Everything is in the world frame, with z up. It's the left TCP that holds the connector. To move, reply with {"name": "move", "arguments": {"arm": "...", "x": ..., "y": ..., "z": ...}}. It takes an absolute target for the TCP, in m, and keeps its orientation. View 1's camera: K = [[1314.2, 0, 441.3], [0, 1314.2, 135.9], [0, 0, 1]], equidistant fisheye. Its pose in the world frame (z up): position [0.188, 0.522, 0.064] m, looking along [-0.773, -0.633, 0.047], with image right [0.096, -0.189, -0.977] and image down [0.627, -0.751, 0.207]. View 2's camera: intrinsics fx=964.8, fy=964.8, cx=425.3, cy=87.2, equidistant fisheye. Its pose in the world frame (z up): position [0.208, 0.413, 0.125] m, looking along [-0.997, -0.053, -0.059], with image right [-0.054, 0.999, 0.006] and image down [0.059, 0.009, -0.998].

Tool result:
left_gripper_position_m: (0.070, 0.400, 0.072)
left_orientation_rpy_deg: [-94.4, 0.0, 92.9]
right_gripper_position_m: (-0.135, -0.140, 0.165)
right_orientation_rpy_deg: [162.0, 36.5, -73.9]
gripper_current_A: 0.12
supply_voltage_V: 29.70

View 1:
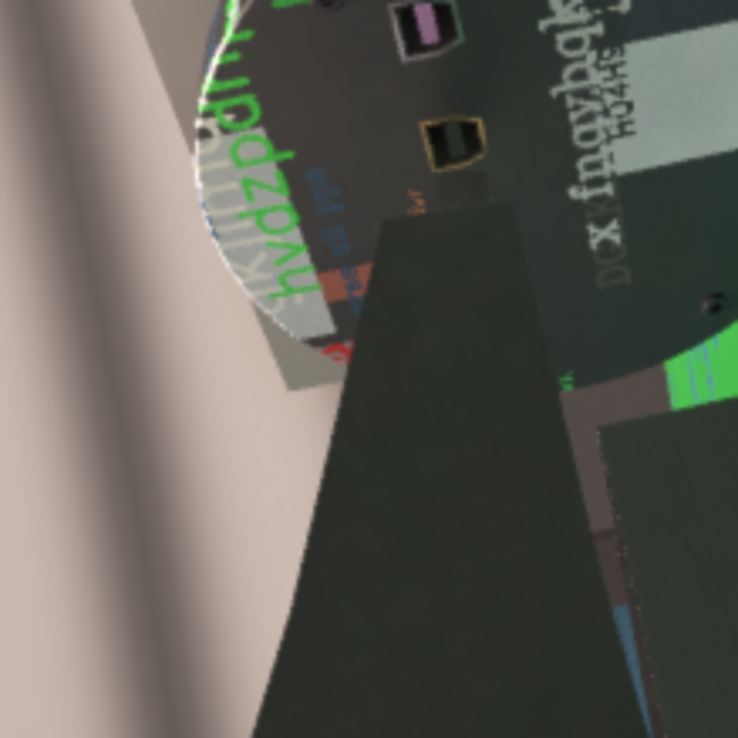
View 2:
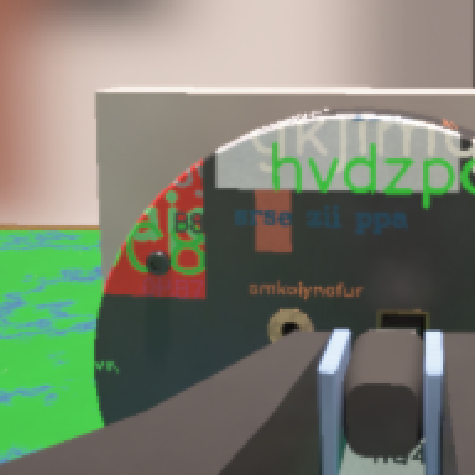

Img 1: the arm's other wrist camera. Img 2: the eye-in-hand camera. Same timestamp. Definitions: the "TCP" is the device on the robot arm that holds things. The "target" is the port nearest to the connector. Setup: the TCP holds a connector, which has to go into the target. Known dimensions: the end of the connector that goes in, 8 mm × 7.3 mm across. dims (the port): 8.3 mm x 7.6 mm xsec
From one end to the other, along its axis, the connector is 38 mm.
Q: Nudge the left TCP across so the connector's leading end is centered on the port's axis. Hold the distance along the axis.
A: {"name": "move", "arguments": {"arm": "left", "x": 0.070, "y": 0.401, "z": 0.072}}
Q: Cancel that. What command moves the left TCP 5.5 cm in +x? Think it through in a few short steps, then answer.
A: Now at (0.070, 0.400, 0.072)
Move by (0.055, 0.000, 0.000)
x: 0.070 + 0.055 = 0.125
y: 0.400 + 0.000 = 0.400
z: 0.072 + 0.000 = 0.072
So: {"name": "move", "arguments": {"arm": "left", "x": 0.125, "y": 0.400, "z": 0.072}}
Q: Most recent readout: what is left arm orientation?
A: [-94.4, 0.0, 92.9]
